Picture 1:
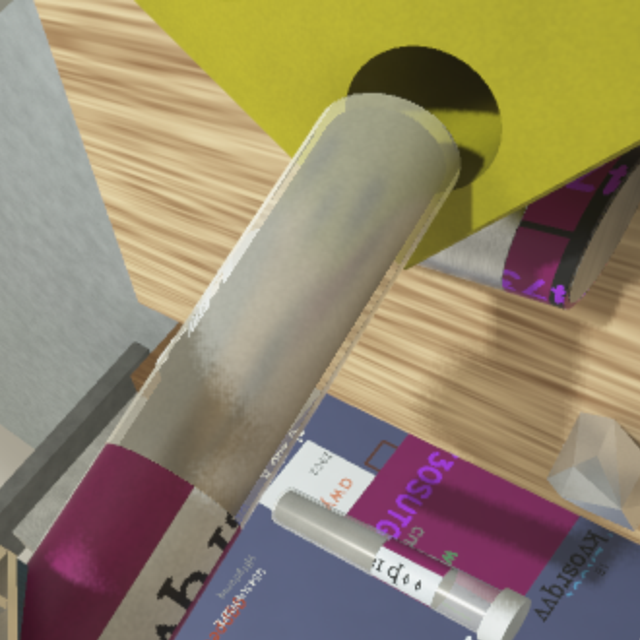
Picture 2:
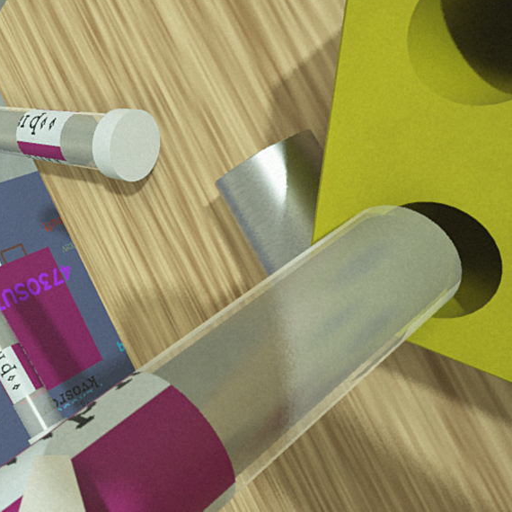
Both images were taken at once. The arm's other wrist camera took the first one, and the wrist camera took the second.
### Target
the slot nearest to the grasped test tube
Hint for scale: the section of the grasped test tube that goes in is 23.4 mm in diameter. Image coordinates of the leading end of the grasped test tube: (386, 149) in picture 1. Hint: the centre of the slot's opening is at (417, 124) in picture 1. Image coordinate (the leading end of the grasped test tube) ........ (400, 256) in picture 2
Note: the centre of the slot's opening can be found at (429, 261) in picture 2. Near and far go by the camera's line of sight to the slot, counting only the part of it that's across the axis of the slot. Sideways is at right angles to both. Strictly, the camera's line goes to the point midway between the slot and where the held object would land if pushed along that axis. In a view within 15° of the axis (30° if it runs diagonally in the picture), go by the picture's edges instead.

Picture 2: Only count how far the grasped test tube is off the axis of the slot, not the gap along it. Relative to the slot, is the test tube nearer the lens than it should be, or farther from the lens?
Farther

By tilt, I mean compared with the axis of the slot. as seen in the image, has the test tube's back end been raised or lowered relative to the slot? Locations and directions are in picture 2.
it's been lowered.

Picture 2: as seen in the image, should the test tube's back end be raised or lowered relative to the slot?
it should be raised.

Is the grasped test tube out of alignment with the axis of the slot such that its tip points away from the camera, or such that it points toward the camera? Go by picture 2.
toward

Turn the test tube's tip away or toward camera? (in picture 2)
away
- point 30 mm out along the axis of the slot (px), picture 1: (301, 257)
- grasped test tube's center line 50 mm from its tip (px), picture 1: (221, 408)
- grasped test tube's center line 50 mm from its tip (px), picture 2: (236, 388)
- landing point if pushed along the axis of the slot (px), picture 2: (407, 251)
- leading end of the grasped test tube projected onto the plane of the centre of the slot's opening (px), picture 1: (397, 137)
